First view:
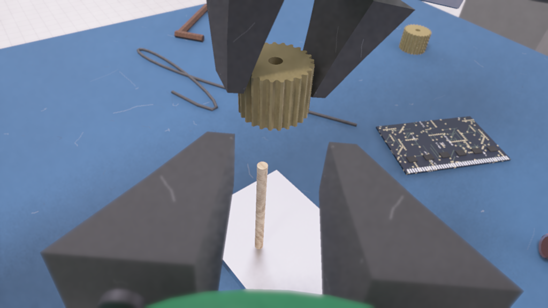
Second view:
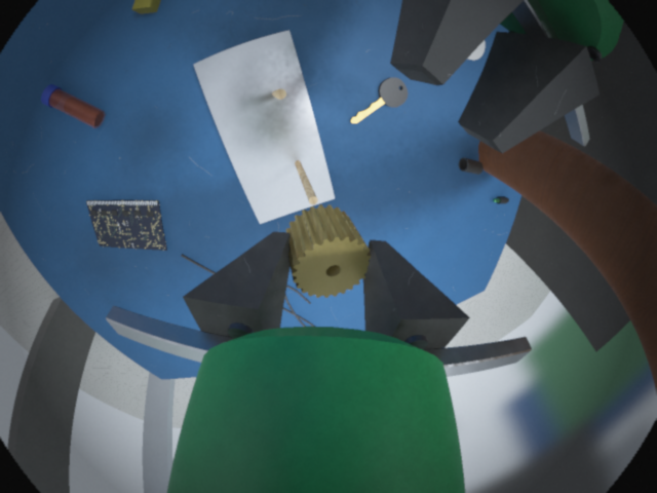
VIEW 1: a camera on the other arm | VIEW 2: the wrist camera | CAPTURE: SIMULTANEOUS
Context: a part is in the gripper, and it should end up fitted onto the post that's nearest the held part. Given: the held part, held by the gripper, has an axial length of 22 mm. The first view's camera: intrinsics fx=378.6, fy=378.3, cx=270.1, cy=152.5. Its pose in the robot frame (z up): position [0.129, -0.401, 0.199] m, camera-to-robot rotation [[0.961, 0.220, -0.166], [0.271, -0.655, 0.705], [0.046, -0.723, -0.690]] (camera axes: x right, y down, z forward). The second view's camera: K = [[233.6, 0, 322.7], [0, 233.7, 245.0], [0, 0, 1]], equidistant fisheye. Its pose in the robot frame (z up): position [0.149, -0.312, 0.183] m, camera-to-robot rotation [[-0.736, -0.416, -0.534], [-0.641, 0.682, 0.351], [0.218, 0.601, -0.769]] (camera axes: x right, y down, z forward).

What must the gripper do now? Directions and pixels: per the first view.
Move the part 3.4 mm left and 0.9 mm to the near side. Then push it straight on.
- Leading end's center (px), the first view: (273, 108)
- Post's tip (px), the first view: (262, 165)
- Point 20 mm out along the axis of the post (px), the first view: (263, 132)
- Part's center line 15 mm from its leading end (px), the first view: (274, 76)
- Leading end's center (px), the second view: (319, 235)
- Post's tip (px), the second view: (313, 200)
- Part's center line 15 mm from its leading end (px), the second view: (328, 258)
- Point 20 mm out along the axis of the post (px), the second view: (321, 220)
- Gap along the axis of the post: 32.5 mm
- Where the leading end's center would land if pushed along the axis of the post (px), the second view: (306, 200)
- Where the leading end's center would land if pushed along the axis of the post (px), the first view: (270, 164)
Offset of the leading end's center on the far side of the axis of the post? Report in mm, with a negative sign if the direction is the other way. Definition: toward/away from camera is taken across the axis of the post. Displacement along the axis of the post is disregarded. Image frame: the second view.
-1.7
